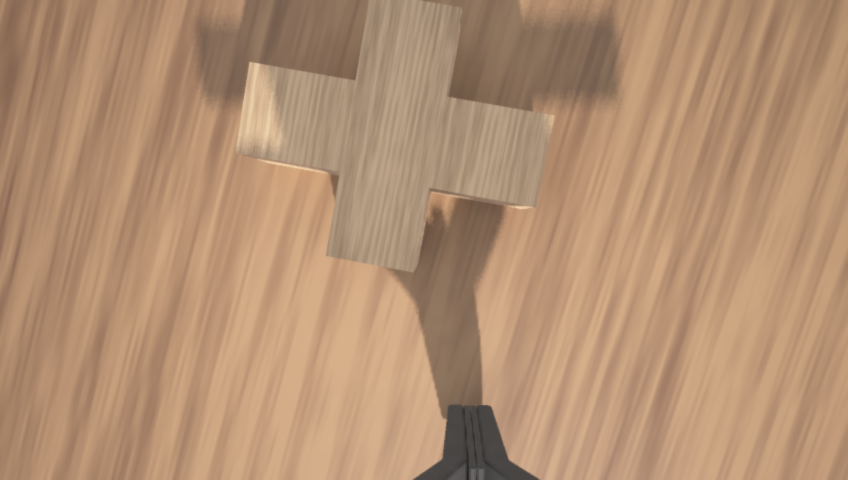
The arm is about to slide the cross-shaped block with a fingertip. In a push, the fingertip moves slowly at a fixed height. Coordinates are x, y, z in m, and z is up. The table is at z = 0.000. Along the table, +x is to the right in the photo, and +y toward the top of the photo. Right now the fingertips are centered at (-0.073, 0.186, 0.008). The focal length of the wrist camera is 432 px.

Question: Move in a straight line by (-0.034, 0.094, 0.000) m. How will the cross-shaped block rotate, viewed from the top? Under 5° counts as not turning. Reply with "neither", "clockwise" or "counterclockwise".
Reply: clockwise

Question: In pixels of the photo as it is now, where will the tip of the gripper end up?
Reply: (364, 145)

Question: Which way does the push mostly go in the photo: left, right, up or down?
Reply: up

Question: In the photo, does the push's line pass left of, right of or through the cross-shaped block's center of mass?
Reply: Left of it
